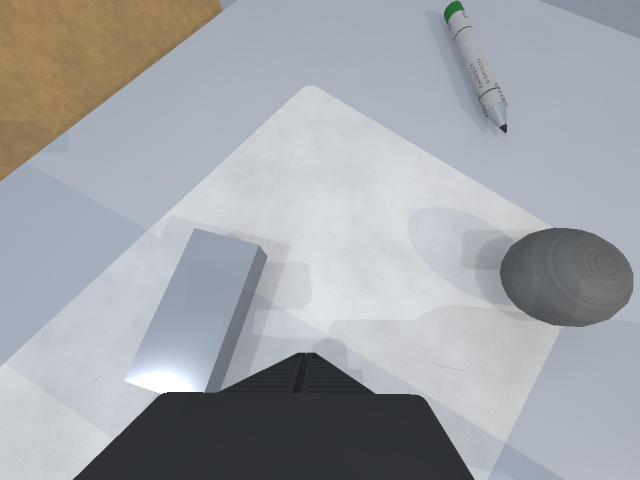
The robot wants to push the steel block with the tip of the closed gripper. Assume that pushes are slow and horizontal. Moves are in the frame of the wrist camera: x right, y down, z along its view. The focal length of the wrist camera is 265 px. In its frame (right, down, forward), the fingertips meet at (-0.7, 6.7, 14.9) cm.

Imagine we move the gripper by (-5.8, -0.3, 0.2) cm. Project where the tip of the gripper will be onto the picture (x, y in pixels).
(204, 352)

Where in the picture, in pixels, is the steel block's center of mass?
(206, 309)

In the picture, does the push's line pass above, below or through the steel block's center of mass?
Below it

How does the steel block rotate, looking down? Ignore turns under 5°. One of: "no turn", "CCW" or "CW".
CW
